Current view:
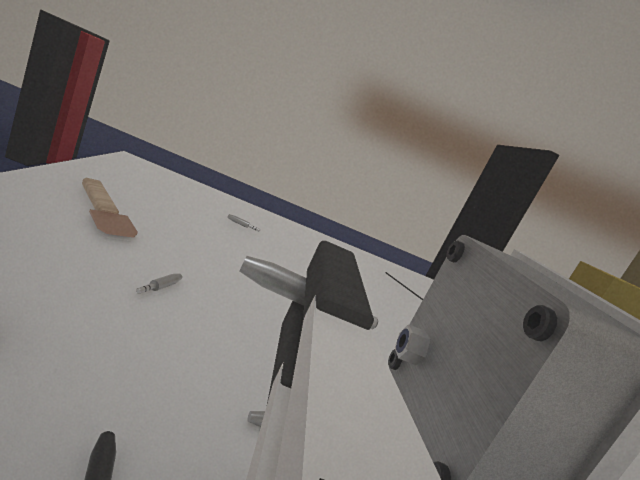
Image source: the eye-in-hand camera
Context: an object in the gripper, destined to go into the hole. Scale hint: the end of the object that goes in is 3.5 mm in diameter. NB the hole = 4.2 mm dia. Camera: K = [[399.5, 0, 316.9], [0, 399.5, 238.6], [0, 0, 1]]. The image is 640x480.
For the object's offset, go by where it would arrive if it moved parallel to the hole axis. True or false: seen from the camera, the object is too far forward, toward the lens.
True
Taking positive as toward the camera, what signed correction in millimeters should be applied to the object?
-7.9 mm
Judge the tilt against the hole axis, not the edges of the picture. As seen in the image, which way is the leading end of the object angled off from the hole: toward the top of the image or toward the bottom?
bottom
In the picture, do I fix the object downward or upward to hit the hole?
Fix it downward in the picture.
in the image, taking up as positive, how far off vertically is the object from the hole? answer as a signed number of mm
+1.5 mm
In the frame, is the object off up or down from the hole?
up
